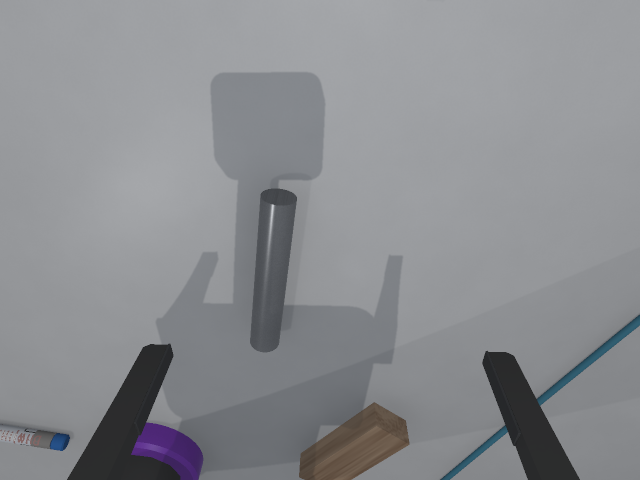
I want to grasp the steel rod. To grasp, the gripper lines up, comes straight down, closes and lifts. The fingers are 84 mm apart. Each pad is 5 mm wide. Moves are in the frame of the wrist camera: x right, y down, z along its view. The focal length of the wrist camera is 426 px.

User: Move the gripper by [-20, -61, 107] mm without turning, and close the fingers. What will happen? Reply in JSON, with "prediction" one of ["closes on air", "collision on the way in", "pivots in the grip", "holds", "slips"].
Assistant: {"prediction": "closes on air"}

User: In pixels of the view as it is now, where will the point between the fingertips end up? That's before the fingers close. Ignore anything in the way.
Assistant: [285, 180]

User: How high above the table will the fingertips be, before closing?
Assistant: 5 mm
